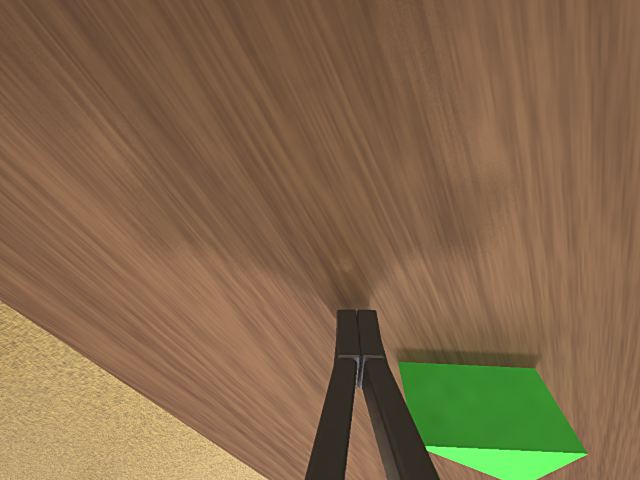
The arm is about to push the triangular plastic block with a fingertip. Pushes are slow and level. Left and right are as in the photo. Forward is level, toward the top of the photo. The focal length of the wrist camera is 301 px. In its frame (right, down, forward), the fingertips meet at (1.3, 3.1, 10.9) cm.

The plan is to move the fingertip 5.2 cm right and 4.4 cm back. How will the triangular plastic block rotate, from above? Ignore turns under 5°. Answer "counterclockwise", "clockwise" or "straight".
counterclockwise
